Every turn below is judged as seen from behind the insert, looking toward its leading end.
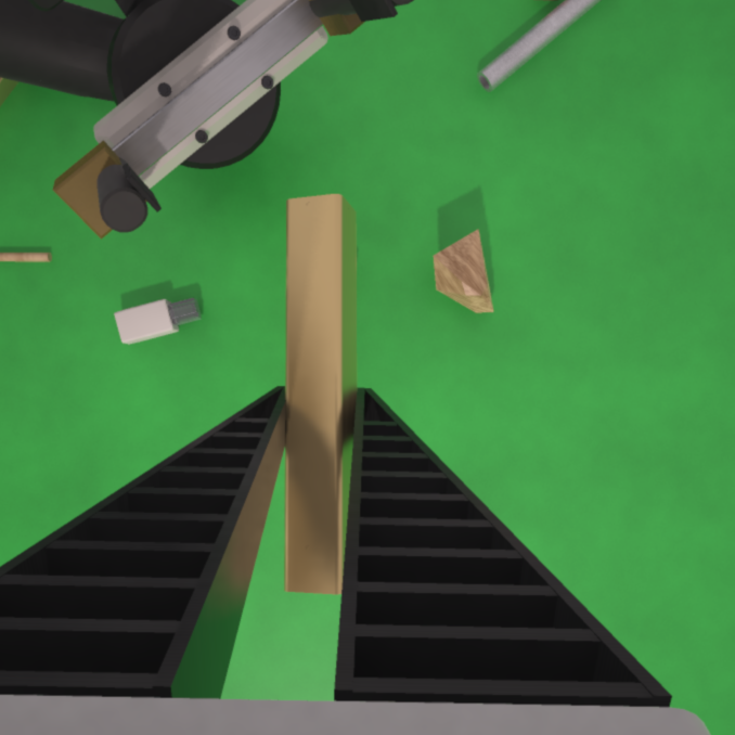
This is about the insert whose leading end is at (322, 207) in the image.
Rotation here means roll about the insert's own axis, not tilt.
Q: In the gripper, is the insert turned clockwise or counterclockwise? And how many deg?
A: 16° counterclockwise
